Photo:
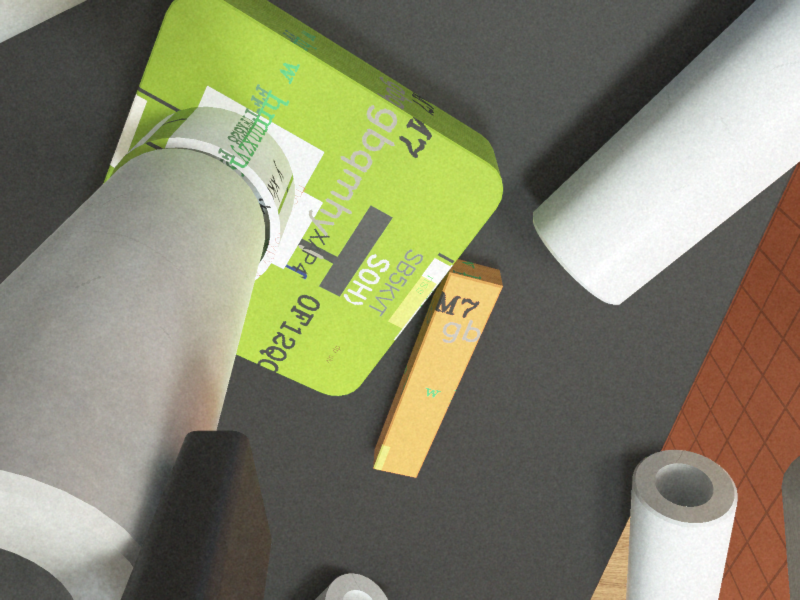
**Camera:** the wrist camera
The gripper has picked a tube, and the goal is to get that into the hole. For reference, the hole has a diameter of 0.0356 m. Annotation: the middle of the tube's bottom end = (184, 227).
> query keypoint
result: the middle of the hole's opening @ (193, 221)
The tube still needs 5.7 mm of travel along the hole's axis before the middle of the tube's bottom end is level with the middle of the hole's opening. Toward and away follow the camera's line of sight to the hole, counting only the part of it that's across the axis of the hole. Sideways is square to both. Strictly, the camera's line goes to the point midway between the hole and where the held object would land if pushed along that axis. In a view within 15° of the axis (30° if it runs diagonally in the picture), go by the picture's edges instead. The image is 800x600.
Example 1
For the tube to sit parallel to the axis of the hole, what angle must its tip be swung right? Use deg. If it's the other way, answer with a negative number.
+2
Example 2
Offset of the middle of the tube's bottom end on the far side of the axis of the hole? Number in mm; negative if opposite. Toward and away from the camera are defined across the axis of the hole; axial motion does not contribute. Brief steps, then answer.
Tip at (184, 227), hole at (193, 221)
Gap along the axis ≈ 5.7 mm
Pushed straight in, it lands at (191, 215)
Its miss has a component of 3.9 px towards the camera
Scale that way ≈ 3.66 px/mm
Offset = 3.9 / 3.66 = 1.1 mm
Answer: -1.1
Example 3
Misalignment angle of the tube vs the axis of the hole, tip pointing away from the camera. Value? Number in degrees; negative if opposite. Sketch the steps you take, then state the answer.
If it were straight, the tube would be seen about 34° from end-on
It's seen about 26° from end-on
Its rear end leans 34 - 26 = 8° towards the camera, so its tip points away from the camera
Answer: +8
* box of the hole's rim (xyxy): [115, 148, 270, 285]
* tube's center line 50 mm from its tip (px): (114, 350)
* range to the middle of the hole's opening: 15.5 cm
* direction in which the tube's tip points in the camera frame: [-0.09, -0.48, 0.87]
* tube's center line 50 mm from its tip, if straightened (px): (87, 375)
